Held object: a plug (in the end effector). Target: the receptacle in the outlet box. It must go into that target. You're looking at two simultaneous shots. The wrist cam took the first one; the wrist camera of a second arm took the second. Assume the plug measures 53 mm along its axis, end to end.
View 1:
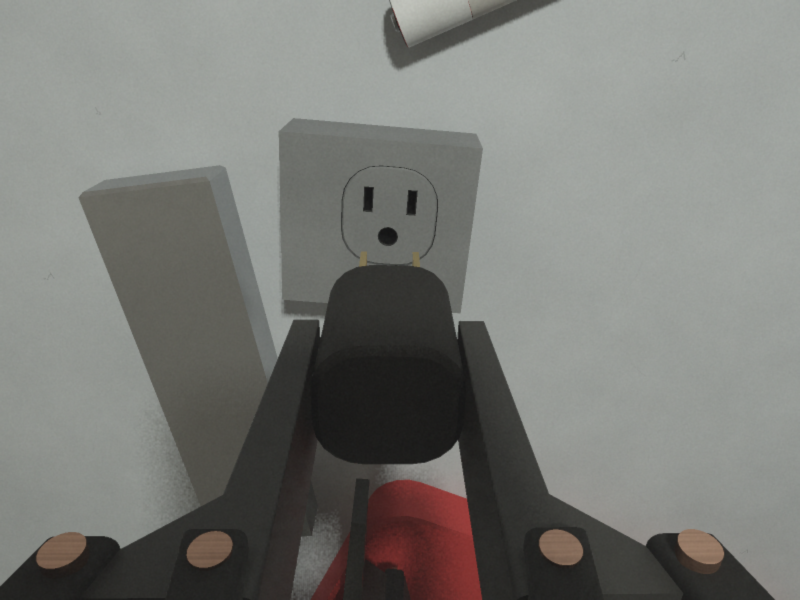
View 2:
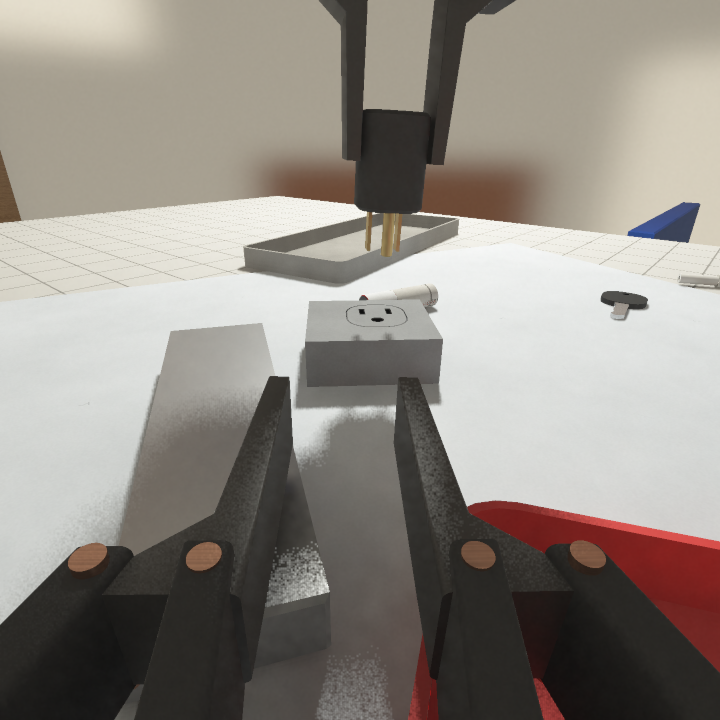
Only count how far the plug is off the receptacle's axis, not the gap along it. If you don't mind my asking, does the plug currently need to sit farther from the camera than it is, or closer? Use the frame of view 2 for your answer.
farther
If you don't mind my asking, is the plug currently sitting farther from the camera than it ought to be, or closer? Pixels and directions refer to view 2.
closer
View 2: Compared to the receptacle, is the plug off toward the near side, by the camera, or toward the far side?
Toward the near side, 6 mm.
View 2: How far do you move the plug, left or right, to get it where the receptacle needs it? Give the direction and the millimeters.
3 mm left
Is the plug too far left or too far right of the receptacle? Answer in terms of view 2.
right
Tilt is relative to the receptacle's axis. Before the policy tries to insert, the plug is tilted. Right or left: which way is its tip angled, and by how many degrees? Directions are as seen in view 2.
Left, 2 degrees
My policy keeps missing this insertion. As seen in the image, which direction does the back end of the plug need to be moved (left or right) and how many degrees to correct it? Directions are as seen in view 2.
Left, 2 degrees
